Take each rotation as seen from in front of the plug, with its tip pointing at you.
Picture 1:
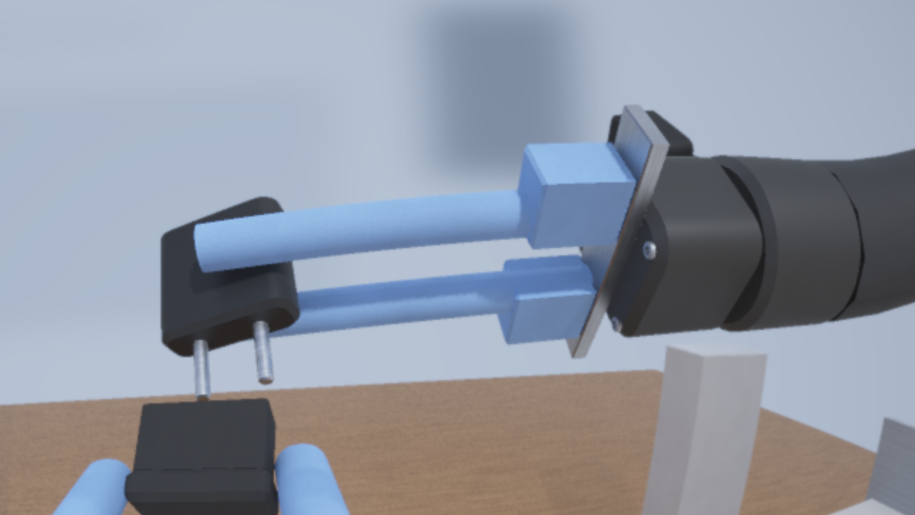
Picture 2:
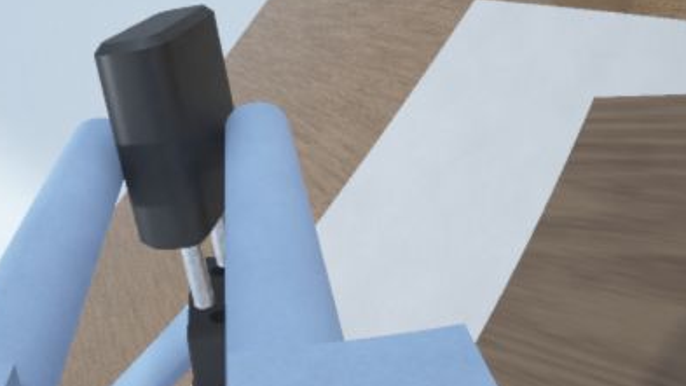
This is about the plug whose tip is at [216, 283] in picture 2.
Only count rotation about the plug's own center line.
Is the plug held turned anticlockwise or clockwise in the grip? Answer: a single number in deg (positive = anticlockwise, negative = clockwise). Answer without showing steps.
14.4

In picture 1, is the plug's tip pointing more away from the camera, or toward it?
toward

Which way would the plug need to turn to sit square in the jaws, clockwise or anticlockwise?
clockwise
